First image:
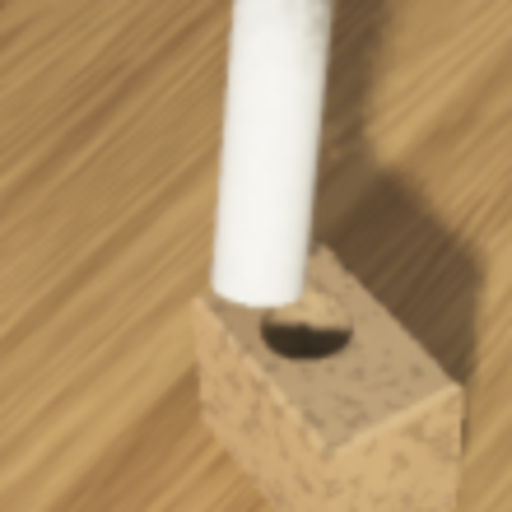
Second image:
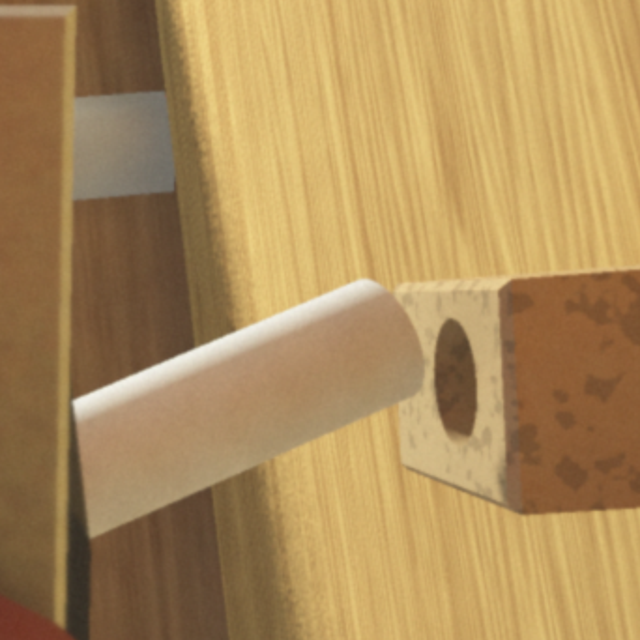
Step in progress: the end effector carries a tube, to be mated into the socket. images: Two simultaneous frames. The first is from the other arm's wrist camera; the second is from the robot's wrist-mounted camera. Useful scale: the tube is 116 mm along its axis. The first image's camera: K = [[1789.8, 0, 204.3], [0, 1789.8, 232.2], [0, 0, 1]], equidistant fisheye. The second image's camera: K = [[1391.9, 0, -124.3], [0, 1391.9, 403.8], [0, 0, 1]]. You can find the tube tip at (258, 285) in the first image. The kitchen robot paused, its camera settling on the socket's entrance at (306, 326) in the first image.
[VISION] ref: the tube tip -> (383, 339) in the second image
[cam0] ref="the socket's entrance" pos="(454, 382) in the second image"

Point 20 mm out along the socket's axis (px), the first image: (304, 250)
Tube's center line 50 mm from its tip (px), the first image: (281, 23)
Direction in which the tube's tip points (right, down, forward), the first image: [-0.07, 0.92, 0.39]
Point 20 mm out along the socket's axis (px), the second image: (307, 392)
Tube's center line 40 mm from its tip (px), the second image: (120, 452)
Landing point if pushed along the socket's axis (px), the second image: (465, 333)
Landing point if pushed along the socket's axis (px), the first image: (260, 324)
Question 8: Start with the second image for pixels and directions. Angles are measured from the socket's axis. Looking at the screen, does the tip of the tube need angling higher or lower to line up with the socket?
Lower
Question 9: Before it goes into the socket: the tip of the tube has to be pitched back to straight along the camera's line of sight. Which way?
Toward the lens
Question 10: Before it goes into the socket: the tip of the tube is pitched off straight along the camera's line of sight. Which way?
Away from the lens
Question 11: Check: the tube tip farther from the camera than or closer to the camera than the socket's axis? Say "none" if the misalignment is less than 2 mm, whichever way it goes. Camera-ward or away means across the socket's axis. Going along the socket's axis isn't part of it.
Closer
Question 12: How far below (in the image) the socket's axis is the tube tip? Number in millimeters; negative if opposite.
-6.6
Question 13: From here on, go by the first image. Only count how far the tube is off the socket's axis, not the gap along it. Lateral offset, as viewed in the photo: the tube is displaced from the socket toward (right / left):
Left
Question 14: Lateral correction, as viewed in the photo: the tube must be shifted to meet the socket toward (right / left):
Right
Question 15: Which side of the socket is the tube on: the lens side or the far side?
the far side
